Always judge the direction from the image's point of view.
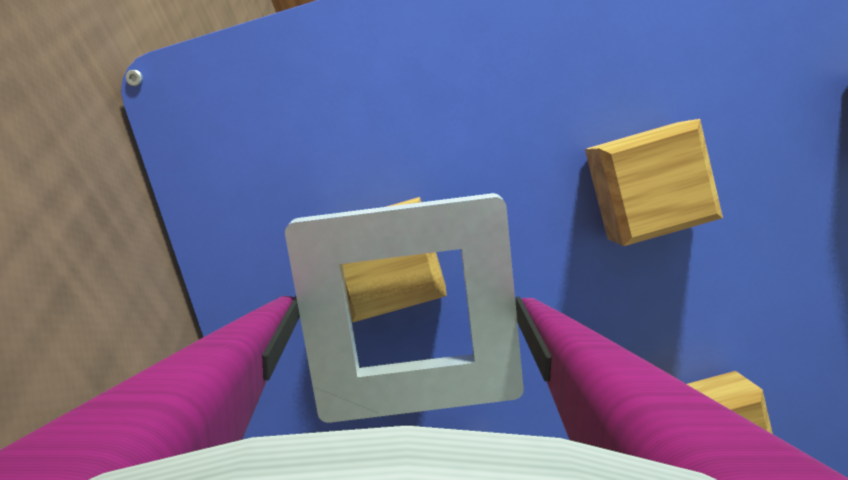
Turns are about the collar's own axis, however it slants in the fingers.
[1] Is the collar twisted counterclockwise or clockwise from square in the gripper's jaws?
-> counterclockwise
